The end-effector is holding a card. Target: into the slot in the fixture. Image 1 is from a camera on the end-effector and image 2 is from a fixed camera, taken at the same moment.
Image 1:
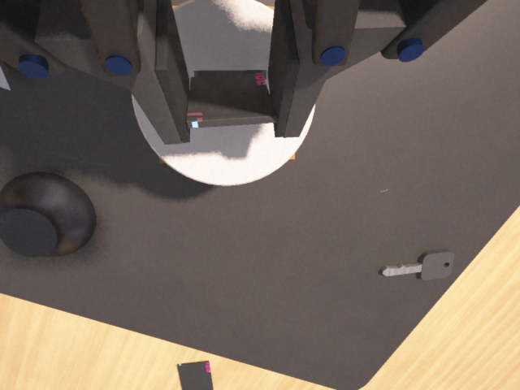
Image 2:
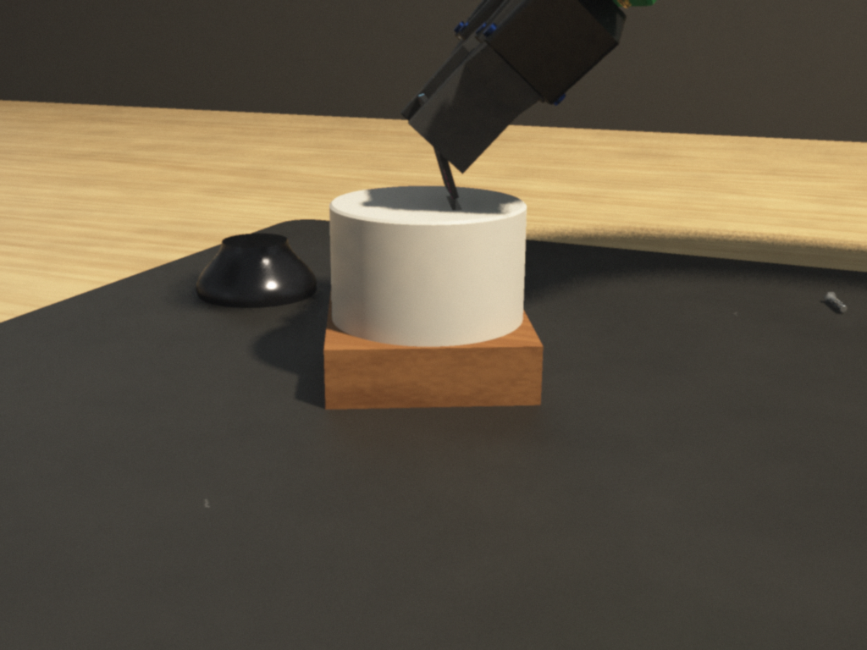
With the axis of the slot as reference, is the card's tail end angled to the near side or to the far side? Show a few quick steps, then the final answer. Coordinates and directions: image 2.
If it were straight, the card would be seen about 80° from end-on
It's seen about 77° from end-on
Its tail end leans 80 - 77 = 3° to the near side, so its leading end points to the far side
=> Near side
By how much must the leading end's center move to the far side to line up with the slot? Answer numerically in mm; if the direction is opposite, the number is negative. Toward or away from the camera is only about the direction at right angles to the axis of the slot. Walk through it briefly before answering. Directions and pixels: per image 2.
Leading end at (451, 191), slot at (453, 202)
Gap along the axis ≈ 3.6 mm
Pushed straight in, it lands at (451, 202)
Its miss has a component of 0.7 px to the far side
Scale that way ≈ 0.55 px/mm
Offset = 0.7 / 0.55 = 1.3 mm
=> -1.3
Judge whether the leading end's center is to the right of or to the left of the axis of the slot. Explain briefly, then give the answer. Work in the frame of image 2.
Leading end at (451, 191), slot at (453, 202)
Gap along the axis ≈ 3.6 mm
Pushed straight in, it lands at (451, 202)
Its miss has a component of 2.6 px left
Scale that way ≈ 2.99 px/mm
Offset = 2.6 / 2.99 = 0.9 mm
=> Left
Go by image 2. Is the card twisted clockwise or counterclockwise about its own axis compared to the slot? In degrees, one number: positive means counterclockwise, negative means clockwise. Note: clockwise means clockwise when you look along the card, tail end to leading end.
2
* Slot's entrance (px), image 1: (230, 75)
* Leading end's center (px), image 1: (226, 78)
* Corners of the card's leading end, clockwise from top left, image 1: (190, 76), (261, 73), (261, 79), (191, 83)
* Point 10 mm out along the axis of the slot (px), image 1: (231, 76)
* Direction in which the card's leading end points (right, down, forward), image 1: [-0.11, -0.64, 0.76]
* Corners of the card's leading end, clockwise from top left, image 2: (444, 185), (450, 183), (459, 197), (452, 199)
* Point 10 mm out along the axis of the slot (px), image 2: (454, 172)
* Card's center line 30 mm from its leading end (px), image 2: (425, 104)
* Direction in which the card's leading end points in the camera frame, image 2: [0.28, 0.90, 0.34]
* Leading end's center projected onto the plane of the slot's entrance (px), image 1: (226, 77)
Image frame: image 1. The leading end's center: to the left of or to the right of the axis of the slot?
Left
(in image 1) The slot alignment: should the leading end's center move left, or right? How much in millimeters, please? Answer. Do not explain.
Right, 1.4 mm
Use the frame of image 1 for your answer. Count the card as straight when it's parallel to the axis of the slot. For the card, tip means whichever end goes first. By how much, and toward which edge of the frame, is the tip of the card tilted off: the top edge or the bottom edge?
17° toward the top edge
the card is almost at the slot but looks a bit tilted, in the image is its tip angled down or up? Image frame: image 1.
its tip is angled up.
